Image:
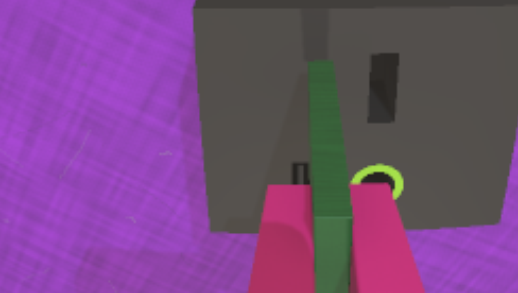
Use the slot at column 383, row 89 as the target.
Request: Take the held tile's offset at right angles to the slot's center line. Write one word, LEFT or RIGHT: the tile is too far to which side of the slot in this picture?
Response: LEFT
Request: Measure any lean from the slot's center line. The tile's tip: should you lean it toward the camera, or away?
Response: toward
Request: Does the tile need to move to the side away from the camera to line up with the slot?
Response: Yes
